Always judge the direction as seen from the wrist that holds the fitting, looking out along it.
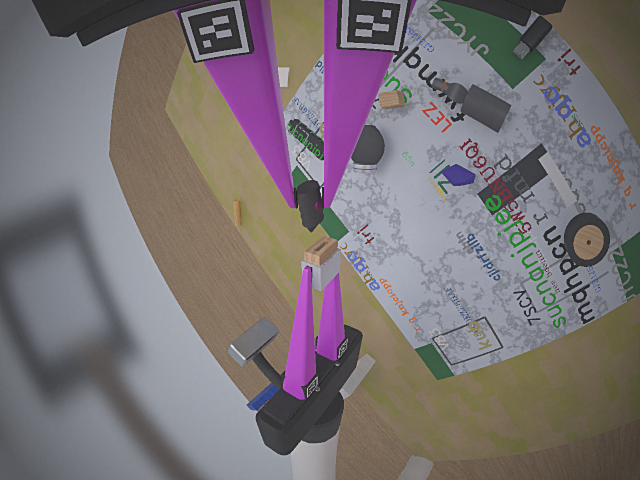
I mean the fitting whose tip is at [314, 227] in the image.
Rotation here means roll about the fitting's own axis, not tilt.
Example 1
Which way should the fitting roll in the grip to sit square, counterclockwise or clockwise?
Counterclockwise
